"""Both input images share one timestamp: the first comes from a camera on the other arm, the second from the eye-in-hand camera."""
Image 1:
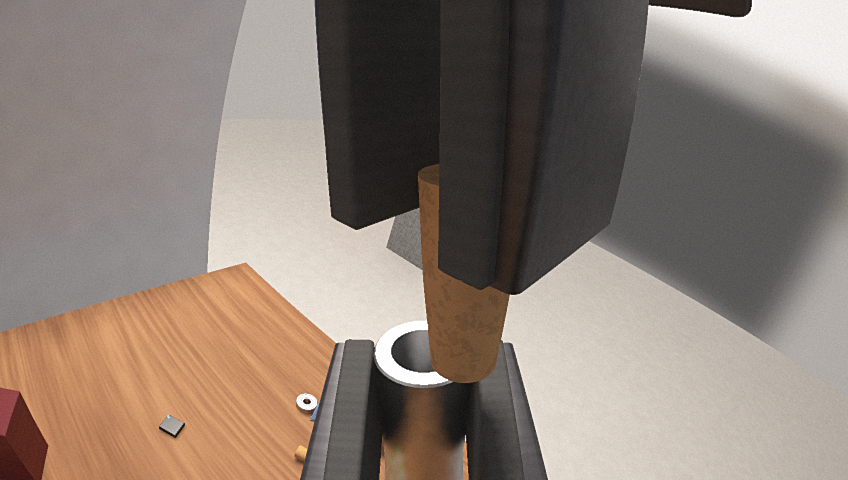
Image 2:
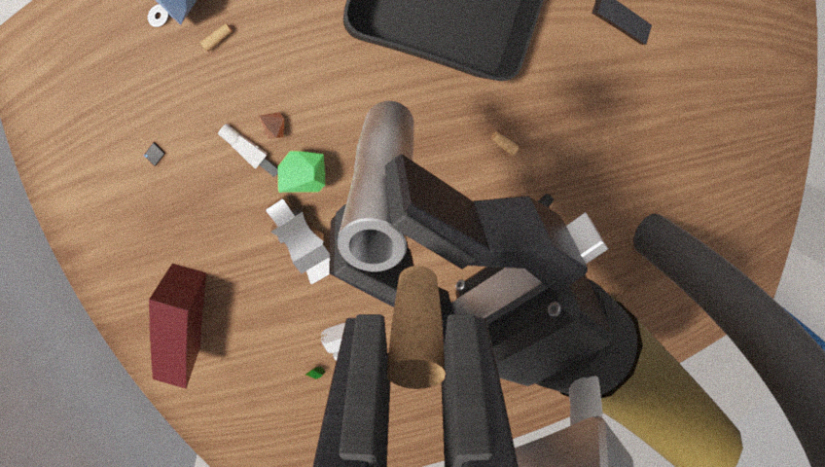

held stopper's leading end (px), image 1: (463,360)
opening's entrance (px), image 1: (424,349)
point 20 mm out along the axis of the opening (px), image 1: (424,247)
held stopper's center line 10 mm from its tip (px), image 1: (466,301)
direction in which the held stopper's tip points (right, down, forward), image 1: [0.02, 0.91, 0.42]
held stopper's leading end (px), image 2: (418,279)
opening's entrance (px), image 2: (371,247)
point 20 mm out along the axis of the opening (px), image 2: (363,307)
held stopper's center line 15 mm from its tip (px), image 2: (416,328)
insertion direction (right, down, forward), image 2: [0.01, -0.62, 0.78]
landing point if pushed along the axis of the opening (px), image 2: (417,258)
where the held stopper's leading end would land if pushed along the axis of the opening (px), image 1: (460,395)
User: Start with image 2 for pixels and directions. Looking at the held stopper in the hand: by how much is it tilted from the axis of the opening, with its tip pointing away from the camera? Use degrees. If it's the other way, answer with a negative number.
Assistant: 0
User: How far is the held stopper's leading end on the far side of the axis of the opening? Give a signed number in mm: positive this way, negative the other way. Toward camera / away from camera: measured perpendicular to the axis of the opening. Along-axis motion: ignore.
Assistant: 3
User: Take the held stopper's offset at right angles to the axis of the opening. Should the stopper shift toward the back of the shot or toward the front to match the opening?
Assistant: Toward the front
